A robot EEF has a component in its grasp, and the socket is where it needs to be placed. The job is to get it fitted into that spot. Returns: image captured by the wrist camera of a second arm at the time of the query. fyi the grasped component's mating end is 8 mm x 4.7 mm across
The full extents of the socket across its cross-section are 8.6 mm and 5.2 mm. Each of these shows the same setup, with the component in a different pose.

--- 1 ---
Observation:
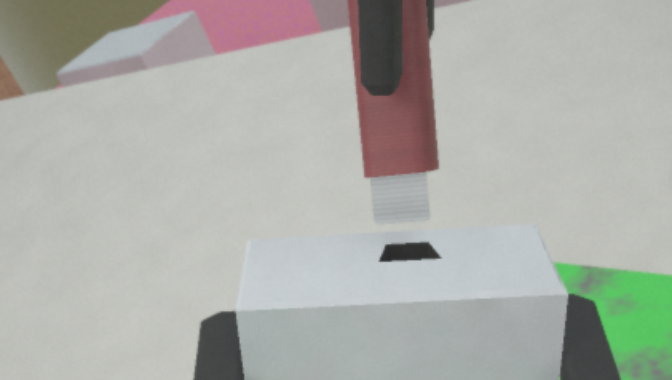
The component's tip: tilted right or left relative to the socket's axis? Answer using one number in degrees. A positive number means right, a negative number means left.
+4
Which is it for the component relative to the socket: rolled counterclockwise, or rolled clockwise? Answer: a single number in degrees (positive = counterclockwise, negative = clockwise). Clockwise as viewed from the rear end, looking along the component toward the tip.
-17
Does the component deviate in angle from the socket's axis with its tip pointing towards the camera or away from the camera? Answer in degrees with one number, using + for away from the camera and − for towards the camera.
-20
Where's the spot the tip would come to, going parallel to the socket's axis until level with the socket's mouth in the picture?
(406, 245)

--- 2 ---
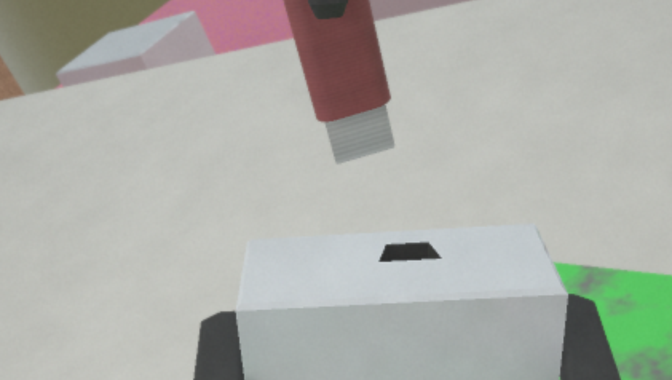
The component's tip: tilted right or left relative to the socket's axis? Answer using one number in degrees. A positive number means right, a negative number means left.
+11
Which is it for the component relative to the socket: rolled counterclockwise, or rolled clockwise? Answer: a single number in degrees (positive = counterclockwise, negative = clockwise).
+5
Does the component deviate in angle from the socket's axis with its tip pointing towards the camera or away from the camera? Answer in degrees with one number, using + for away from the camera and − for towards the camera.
+5
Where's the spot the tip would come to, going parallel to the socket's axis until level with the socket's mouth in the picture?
(367, 254)

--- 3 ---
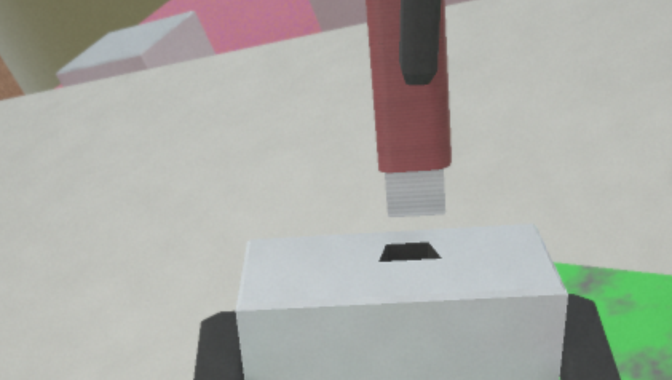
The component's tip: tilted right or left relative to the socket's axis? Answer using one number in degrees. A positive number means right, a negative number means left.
+3
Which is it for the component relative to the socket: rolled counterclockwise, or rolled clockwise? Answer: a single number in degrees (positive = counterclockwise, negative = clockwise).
-9
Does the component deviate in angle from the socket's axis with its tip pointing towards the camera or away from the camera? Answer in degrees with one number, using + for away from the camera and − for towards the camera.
-10
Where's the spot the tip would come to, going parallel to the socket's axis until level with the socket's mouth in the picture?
(418, 244)

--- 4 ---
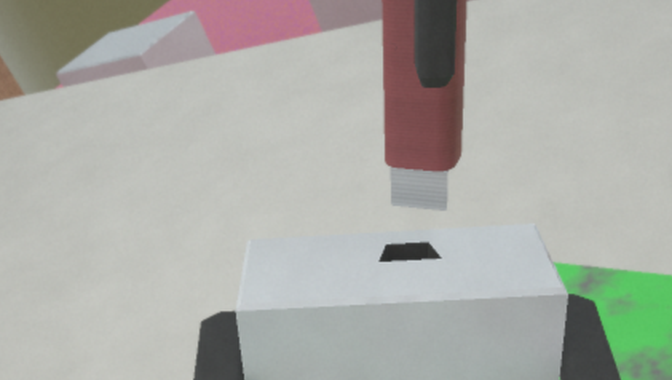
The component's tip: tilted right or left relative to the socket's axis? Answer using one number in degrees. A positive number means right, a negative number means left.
0
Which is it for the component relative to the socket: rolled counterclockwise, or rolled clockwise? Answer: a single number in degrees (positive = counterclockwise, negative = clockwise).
-19
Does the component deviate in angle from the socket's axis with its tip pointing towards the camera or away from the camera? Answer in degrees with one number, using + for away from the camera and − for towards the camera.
+3
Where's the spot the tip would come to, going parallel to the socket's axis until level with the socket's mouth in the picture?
(422, 239)
